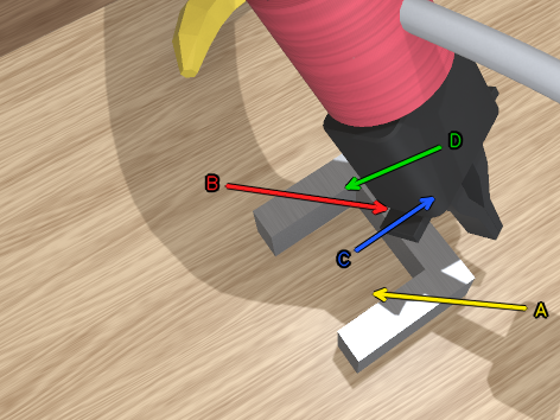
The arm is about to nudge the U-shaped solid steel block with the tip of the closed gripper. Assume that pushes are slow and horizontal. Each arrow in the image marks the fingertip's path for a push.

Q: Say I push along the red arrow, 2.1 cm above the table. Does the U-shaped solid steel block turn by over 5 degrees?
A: Yes.

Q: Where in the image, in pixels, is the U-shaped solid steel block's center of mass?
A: [372, 245]

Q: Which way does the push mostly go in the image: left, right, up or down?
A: right

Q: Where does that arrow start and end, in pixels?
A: From [227, 186] to [384, 208]
